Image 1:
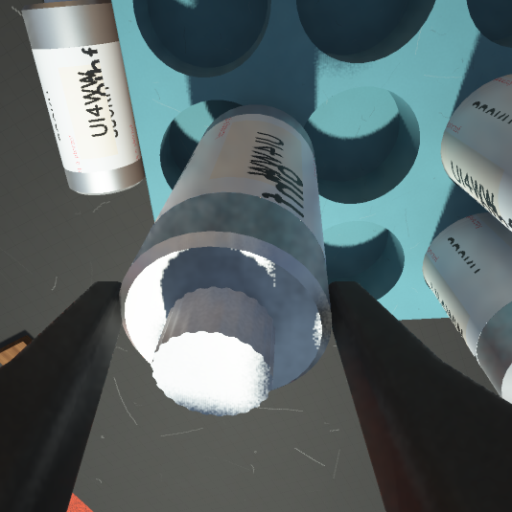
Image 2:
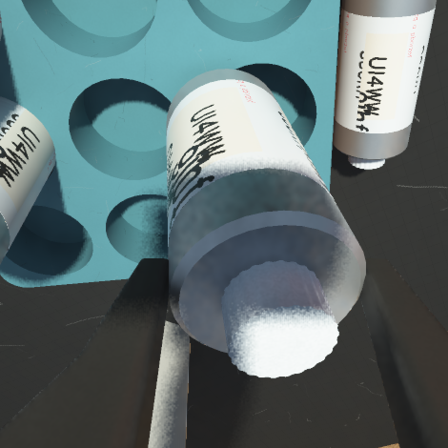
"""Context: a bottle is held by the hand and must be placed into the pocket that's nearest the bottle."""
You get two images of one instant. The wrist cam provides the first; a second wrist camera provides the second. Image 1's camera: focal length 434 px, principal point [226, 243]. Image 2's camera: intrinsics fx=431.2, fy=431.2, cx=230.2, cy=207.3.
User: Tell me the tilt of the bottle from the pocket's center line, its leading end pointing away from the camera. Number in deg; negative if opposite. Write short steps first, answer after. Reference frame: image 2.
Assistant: If it were straight, the bottle would be seen about 27° from end-on
It's seen about 25° from end-on
Its tail end leans 27 - 25 = 2° towards the camera, so its leading end points away from the camera
Final answer: 2
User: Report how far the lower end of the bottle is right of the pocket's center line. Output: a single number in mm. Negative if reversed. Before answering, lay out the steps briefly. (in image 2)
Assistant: Leading end at [223, 123], pocket at [259, 120]
Gap along the axis ≈ 2.3 mm
Pushed straight in, it lands at [223, 121]
Its miss has a component of 36.1 px left
Scale that way ≈ 2.55 px/mm
Offset = 36.1 / 2.55 = 14.2 mm
Final answer: -14.2
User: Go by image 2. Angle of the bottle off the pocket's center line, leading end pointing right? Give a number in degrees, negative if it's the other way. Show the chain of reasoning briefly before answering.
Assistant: Leading end at [223, 123]
50 mm back along its center line: [242, 194]
If it were straight, that would be at [226, 201]
The difference has a component of 17.5 px right
At about 3.39 px/mm, that's 17.5 / 3.39 = 5.2 mm
Its tail end leans asin(5.2 / 50) = 6° that way, so its leading end points left
Final answer: -6
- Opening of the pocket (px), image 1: [218, 160]
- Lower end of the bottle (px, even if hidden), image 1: [255, 162]
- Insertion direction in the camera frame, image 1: [0.03, -0.49, 0.87]
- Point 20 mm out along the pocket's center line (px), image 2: [264, 145]
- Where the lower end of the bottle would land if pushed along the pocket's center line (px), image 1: [255, 160]
